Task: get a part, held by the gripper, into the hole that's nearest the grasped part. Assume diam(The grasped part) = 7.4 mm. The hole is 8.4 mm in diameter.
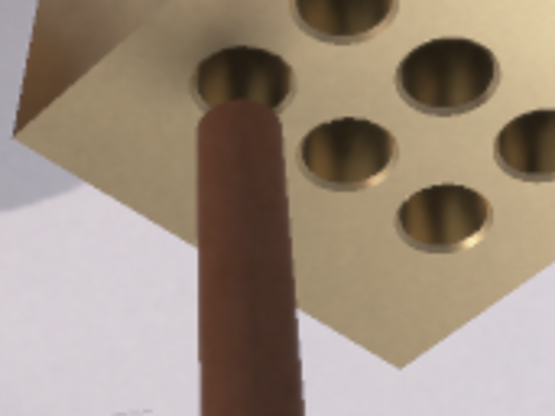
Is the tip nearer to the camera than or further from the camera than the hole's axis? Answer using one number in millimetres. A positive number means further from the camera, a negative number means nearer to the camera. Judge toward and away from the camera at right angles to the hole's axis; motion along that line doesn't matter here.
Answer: +0.8

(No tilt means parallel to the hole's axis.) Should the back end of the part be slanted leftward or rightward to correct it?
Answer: It should be slanted leftward.

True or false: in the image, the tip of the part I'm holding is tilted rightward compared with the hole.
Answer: False

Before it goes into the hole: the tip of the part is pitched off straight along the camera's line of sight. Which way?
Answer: Away from the lens
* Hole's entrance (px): (243, 86)
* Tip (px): (239, 132)
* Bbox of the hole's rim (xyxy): [196, 50, 291, 121]
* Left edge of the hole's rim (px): (195, 86)
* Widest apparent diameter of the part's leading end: 87 px
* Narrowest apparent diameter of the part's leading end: 64 px
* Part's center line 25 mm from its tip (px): (250, 373)
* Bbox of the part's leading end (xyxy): [195, 99, 282, 164]
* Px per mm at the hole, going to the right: 11.4
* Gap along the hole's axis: 4.9 mm
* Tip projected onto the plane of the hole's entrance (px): (240, 92)
